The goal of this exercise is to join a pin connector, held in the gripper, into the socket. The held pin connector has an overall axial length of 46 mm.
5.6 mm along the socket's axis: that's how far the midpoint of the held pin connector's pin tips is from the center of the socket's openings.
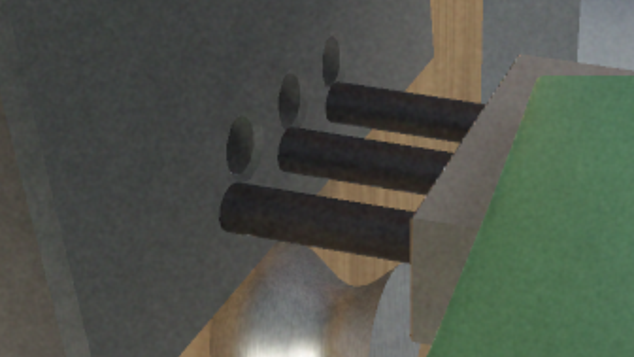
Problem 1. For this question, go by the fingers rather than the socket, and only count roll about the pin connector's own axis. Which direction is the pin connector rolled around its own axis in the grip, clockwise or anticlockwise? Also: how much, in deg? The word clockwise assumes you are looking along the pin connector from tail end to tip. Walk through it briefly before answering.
Across its tip, its midline runs from (286, 131) to (288, 167)
Square in the fingers, that would run from (286, 131) to (288, 167)
So it's rolled about 0°
Answer: 0°
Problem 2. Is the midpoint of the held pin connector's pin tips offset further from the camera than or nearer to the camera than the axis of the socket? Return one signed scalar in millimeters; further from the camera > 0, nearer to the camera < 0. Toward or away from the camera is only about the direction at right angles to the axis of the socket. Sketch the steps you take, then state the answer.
Tip at (287, 149), socket at (294, 100)
Gap along the axis ≈ 5.6 mm
Pushed straight in, it lands at (237, 145)
Its miss has a component of 51.7 px nearer to the camera
Scale that way ≈ 4.19 px/mm
Offset = 51.7 / 4.19 = 12.3 mm
Answer: -12.3
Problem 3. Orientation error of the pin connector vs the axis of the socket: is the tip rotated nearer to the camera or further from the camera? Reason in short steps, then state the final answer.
Tip at (287, 149)
20 mm back along its center line: (472, 179)
If it were straight, that would be at (471, 164)
The difference has a component of 2.1 px further from the camera
At about 2.71 px/mm, that's 2.1 / 2.71 = 0.8 mm
Its tail end leans asin(0.8 / 20) = 2° that way, so its tip points nearer to the camera
Answer: Nearer
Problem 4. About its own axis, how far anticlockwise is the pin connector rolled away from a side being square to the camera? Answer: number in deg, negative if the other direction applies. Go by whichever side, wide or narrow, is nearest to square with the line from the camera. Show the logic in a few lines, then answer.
Across its tip, its midline runs from (286, 131) to (288, 167)
Square to the camera, that would run from (291, 129) to (283, 169)
So it's rolled about 31° anticlockwise
Answer: 31
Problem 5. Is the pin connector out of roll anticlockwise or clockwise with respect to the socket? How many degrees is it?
0°
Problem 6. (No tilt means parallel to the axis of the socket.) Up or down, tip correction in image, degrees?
Down 4°
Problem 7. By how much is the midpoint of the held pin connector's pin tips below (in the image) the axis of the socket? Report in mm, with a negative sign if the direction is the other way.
5.5
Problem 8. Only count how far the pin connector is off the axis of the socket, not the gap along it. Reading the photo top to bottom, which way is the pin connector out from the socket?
Toward the bottom
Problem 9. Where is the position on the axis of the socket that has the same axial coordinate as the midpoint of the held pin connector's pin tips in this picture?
(339, 103)
